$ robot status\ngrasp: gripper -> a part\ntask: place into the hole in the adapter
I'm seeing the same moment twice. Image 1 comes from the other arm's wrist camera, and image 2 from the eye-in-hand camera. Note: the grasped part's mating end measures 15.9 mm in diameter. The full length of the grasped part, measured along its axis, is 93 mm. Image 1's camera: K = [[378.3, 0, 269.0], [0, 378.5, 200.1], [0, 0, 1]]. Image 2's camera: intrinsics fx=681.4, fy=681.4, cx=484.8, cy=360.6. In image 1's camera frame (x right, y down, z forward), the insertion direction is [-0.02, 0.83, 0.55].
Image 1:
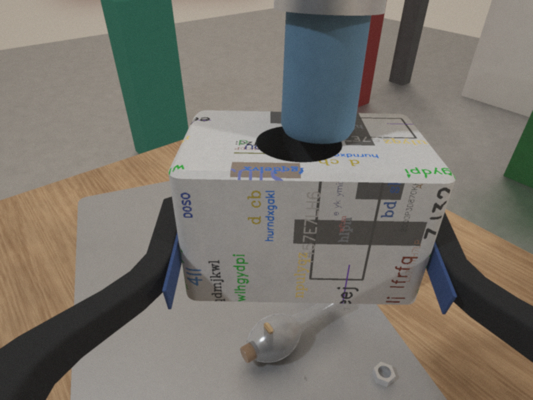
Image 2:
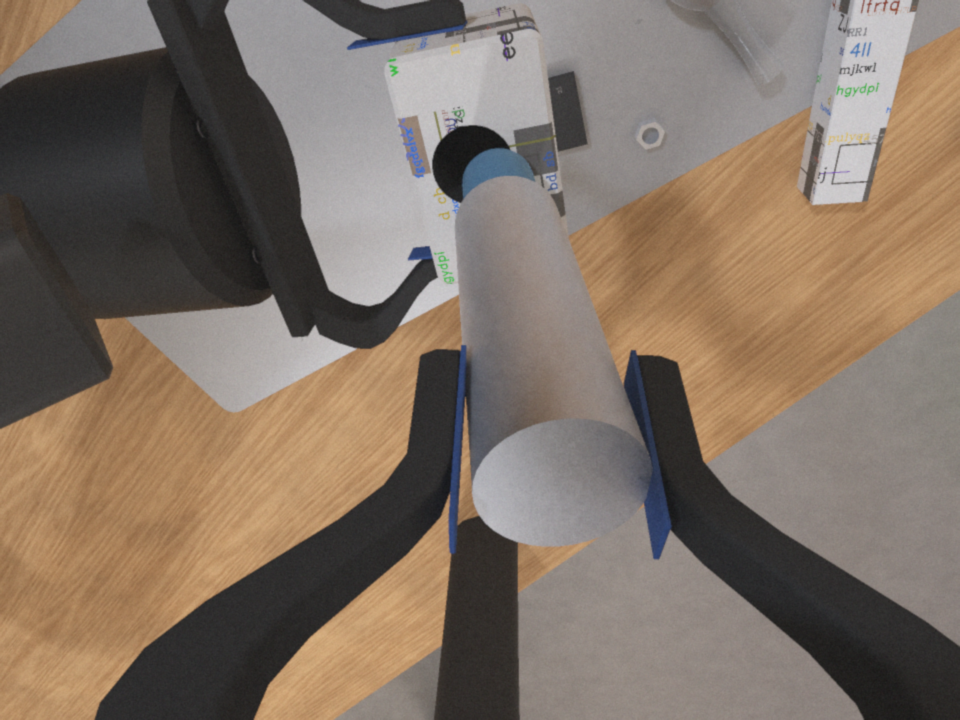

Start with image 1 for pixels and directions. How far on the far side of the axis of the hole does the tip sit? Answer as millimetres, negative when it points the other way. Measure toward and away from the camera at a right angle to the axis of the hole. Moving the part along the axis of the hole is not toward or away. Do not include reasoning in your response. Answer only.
5.1

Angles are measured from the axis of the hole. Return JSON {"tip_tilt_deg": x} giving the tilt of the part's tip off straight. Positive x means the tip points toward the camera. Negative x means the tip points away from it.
{"tip_tilt_deg": 2.8}

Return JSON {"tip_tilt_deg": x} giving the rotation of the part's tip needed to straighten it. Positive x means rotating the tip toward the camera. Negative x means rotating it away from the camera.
{"tip_tilt_deg": -2.8}

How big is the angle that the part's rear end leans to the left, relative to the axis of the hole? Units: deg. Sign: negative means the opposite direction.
-0.3
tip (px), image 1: (316, 131)
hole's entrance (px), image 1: (298, 142)
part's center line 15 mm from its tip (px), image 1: (323, 59)
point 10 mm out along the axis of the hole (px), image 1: (301, 95)
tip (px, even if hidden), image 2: (497, 181)
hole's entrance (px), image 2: (472, 166)
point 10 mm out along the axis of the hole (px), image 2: (473, 183)
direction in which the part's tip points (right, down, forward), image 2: [-0.06, -0.59, 0.81]
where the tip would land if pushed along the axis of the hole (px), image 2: (497, 180)
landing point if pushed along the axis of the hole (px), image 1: (316, 133)

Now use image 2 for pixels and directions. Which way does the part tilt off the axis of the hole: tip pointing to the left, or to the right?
left
